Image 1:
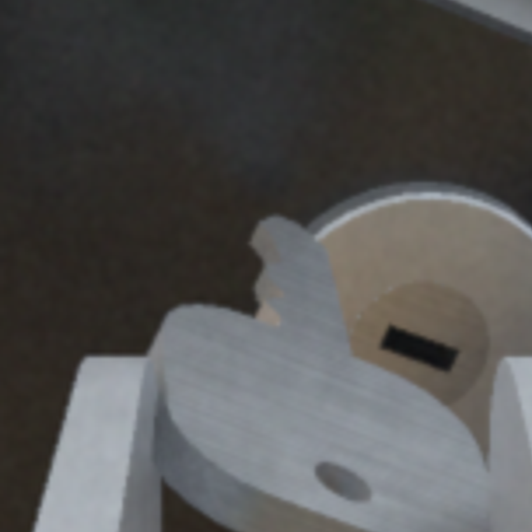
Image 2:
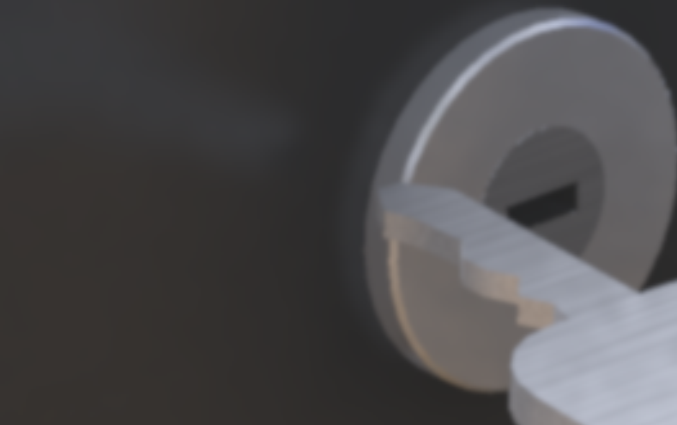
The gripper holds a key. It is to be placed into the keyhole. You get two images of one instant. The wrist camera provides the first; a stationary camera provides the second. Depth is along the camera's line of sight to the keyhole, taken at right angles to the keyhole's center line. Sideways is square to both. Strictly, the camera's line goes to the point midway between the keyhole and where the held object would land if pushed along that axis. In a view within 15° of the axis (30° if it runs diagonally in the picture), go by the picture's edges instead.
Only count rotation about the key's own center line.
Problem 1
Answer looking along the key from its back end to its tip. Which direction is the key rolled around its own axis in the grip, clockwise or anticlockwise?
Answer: clockwise
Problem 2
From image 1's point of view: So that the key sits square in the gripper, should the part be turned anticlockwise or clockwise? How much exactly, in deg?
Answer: anticlockwise, 25°
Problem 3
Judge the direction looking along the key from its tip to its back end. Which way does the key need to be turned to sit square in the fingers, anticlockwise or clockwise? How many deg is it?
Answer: clockwise, 25°
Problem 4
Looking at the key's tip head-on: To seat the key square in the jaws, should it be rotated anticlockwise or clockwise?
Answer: clockwise
